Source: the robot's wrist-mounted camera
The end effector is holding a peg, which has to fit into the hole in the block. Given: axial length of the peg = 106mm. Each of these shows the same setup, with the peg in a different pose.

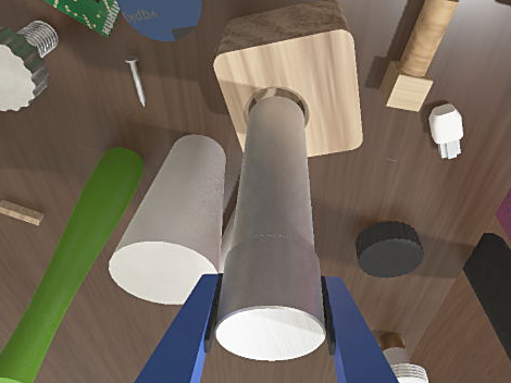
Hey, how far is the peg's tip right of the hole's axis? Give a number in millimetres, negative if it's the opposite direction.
0

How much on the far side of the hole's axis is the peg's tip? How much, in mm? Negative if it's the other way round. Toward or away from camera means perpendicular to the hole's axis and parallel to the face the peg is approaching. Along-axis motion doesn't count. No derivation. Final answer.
0
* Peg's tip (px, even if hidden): (276, 118)

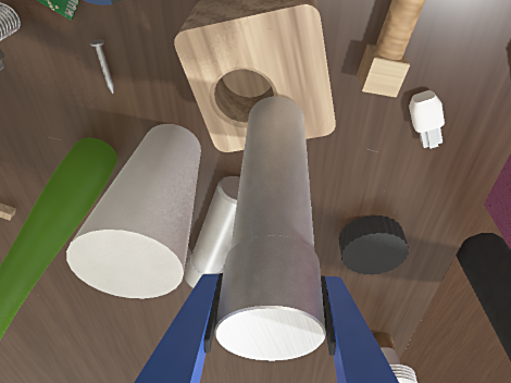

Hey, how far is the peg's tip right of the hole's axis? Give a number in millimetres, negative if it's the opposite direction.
+16

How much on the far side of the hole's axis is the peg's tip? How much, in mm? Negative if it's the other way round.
+9
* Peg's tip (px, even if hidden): (276, 118)

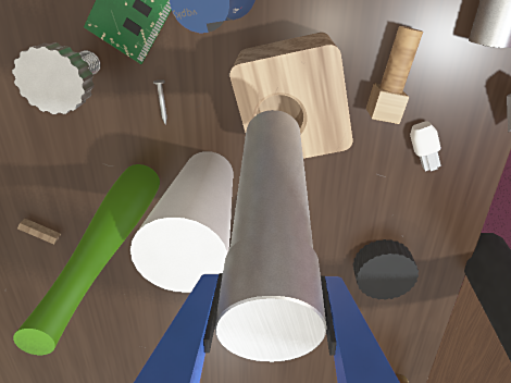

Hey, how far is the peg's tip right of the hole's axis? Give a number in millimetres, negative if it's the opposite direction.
-3

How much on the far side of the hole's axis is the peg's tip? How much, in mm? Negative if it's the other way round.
-6
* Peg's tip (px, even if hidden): (273, 132)

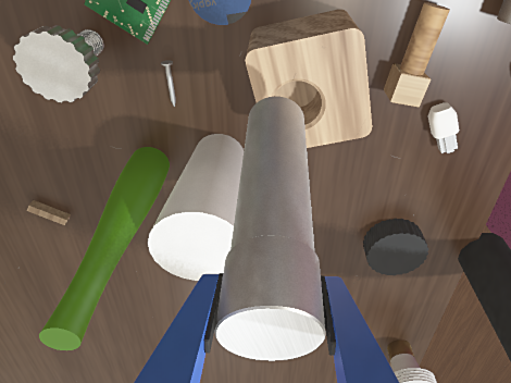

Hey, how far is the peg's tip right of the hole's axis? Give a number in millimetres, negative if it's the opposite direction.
-11

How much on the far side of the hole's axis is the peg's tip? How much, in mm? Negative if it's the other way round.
-8
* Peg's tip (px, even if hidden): (276, 118)

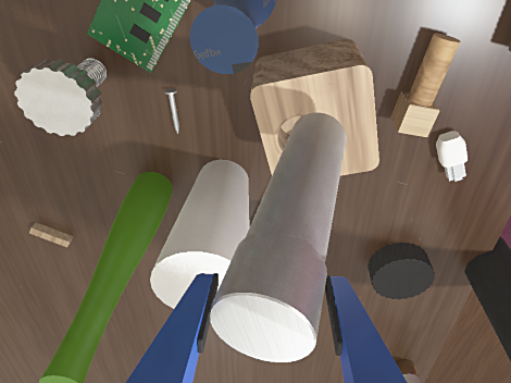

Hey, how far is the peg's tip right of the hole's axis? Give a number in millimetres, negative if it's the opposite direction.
+9

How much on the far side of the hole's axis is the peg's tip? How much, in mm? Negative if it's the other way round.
-12
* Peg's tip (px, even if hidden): (319, 135)
